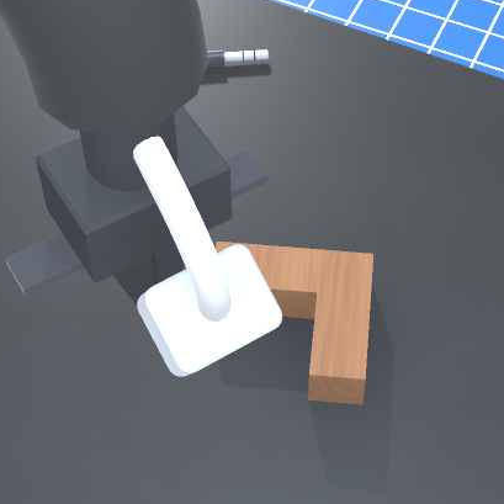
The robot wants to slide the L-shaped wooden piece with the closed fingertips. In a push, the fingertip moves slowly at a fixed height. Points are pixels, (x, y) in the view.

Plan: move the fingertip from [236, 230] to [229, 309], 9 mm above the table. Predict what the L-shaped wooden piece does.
It slides, and turns counterclockwise by about 35° (seen from above).
